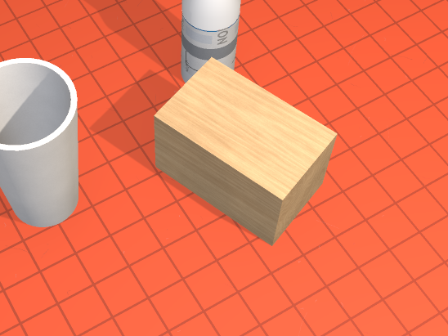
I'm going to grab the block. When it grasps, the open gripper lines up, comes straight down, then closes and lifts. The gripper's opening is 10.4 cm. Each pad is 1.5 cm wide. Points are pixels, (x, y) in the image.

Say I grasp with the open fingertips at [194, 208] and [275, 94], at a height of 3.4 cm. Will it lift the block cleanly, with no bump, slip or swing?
Yes.
